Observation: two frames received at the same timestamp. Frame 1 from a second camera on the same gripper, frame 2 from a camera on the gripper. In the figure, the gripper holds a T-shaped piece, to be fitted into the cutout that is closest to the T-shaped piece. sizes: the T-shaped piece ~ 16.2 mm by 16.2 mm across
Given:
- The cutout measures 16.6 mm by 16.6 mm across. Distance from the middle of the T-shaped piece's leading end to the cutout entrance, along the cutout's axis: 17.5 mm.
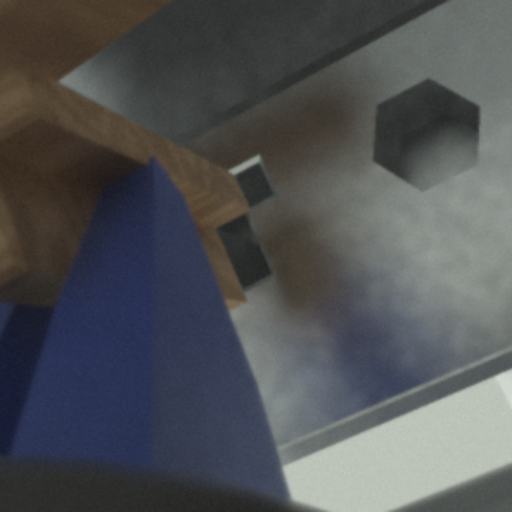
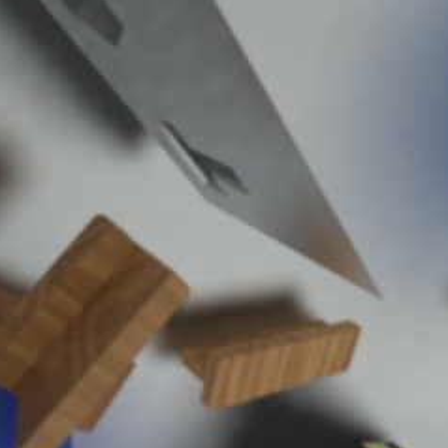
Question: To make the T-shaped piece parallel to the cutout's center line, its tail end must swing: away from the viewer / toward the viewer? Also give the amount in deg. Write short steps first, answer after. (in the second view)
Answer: If it were straight, the T-shaped piece would be seen about 87° from end-on
It's seen about 87° from end-on
Its tail end leans 87 - 87 = 0°
=> 0 deg

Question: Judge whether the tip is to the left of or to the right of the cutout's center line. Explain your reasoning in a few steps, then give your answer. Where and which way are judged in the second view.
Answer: Tip at (156, 258), cutout at (208, 166)
Gap along the axis ≈ 17.5 mm
Pushed straight in, it lands at (227, 175)
Its miss has a component of 21.2 px to the right
Scale that way ≈ 6.3 px/mm
Offset = 21.2 / 6.3 = 3.4 mm
=> right

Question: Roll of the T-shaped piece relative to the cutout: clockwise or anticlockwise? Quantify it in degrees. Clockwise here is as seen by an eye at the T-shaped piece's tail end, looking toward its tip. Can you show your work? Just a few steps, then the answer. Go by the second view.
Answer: Across its tip, its midline runs from (127, 231) to (181, 282)
Matched to the cutout, that would run from (127, 231) to (181, 282)
So it's rolled about 0°
=> 0 deg

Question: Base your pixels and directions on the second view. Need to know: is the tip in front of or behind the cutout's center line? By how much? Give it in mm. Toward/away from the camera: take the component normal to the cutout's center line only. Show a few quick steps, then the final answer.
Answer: The second view: tip at (156, 258), cutout at (208, 166)
The first view: tip at (208, 255), cutout at (232, 232)
Let g be the gap along the axis, d the offset away from the second view's camera, and s the offset to the right in the second view
s ≈ 3.4 mm
In the second view it looks 16.0 mm out along the axis: 0.97 g + 0.23 d = 16.0
In the first view it looks 2.1 mm out along the axis: 0.33 g + 0.93 d + 0.13 s = 2.1
Solving: g = 17.5 mm, d = -4.4 mm
=> in front, 4.4 mm
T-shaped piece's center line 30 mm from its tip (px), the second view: (28, 407)
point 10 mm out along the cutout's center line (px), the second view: (168, 211)
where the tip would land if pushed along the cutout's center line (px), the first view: (247, 265)

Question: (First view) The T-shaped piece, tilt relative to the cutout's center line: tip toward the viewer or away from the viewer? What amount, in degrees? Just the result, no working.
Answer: 0 deg
